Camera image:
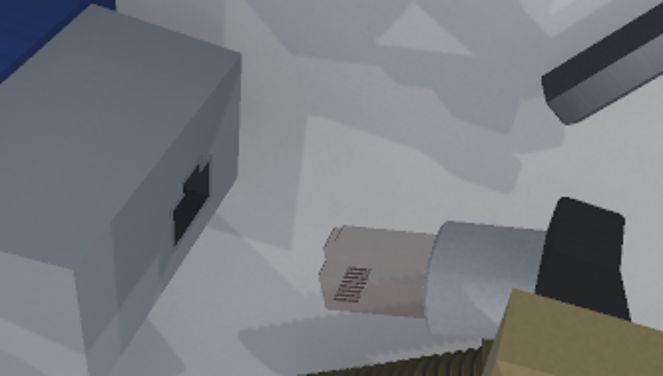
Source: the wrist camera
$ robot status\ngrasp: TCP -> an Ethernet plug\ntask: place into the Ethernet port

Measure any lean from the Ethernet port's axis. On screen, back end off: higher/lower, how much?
Higher, 11°
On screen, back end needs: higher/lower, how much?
Lower, 11°
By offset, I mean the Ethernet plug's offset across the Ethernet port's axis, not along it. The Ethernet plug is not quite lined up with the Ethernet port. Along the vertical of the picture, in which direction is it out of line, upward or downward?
Downward
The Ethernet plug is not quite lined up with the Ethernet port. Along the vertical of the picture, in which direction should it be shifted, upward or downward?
Upward
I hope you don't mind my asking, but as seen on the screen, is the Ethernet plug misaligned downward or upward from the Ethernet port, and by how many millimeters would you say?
Downward, 3.3 mm
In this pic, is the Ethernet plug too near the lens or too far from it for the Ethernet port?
Too near
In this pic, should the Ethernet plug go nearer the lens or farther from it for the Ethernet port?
Farther
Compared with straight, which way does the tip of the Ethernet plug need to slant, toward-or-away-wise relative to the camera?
Toward the camera
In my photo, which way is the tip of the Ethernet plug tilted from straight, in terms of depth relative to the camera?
Away from the camera
